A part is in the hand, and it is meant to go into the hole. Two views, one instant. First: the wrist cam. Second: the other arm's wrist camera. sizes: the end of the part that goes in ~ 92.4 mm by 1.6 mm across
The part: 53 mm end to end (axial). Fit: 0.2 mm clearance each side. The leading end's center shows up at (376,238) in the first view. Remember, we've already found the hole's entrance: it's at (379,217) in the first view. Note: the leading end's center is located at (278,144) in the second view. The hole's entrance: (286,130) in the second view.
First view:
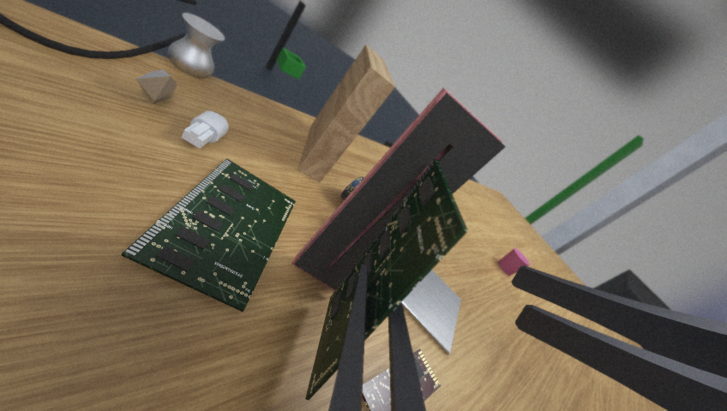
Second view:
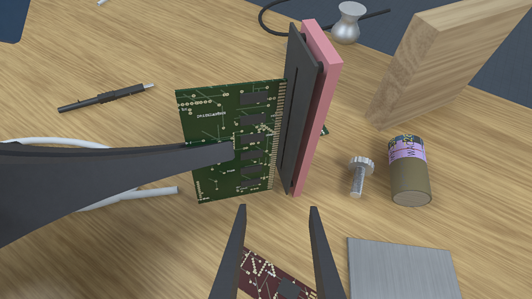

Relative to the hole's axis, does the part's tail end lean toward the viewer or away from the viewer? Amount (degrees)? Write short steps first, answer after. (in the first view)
If it were straight, the part would be seen about 37° from end-on
It's seen about 34° from end-on
Its tail end leans 37 - 34 = 3° toward the viewer, so its leading end points away from the viewer
=> toward, 3 degrees
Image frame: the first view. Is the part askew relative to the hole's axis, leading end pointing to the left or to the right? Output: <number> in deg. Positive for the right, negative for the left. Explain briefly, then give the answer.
Leading end at (376,238)
50 mm back along its center line: (369,325)
If it were straight, that would be at (363,329)
The difference has a component of 5.1 px to the right
At about 3.08 px/mm, that's 5.1 / 3.08 = 1.7 mm
Its tail end leans asin(1.7 / 50) = 2° that way, so its leading end points to the left
=> -2
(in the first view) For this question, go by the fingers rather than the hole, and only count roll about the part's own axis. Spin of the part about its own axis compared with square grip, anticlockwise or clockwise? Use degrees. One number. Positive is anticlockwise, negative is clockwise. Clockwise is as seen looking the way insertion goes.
-30
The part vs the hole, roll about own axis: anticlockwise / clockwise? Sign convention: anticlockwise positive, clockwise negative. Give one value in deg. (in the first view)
7
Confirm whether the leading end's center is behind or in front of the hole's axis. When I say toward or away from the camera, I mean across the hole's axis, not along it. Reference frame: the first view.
behind
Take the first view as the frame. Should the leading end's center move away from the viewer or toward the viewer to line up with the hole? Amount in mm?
toward, 7.9 mm
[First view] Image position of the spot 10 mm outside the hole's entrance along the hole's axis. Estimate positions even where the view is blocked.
(377,229)
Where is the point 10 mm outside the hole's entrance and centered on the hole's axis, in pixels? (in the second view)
(270,133)
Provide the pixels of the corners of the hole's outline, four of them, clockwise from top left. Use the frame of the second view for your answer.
(295,69), (297,72), (281,170), (280,167)
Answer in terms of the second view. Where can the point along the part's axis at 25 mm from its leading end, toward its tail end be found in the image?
(237,151)
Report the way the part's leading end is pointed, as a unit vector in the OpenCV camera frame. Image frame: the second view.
[0.96, -0.16, 0.23]
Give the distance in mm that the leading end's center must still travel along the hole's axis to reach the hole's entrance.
6.2 mm
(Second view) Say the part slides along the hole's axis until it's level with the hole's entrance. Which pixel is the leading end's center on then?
(287,142)
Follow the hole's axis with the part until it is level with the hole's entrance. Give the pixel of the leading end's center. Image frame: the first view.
(377,230)
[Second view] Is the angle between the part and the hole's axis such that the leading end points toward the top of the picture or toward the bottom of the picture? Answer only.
down
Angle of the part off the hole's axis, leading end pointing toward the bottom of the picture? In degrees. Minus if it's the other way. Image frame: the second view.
2
